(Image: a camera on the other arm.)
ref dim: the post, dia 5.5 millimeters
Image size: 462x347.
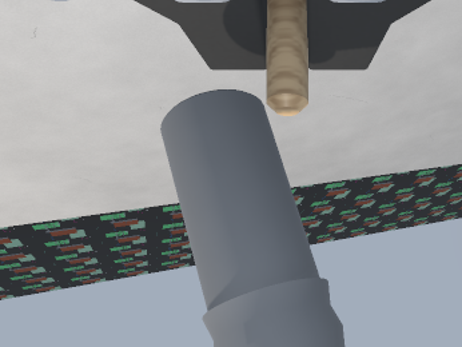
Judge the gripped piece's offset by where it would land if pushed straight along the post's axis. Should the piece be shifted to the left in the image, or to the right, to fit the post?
It should be shifted to the right.
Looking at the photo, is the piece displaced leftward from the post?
Yes
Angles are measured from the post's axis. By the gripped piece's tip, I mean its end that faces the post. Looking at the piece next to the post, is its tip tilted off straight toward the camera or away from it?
Its tip is tilted off away from the camera.
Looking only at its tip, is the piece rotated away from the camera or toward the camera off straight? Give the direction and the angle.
Away from the camera, 9°
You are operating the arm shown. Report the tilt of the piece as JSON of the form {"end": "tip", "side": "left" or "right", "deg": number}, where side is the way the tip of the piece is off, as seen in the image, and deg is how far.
{"end": "tip", "side": "left", "deg": 16}
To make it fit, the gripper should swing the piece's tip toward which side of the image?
Right
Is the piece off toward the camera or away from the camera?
toward the camera
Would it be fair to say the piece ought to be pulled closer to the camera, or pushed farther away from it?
pushed
